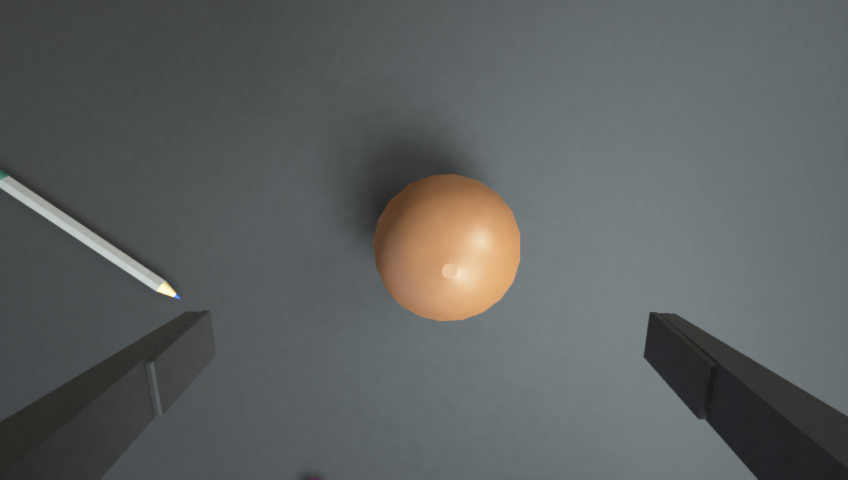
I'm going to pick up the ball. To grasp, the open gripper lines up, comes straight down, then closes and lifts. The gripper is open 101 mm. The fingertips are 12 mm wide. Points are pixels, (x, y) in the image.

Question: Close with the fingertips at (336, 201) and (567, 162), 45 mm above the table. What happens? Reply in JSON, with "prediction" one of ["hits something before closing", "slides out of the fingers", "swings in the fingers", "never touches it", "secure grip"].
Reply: {"prediction": "slides out of the fingers"}
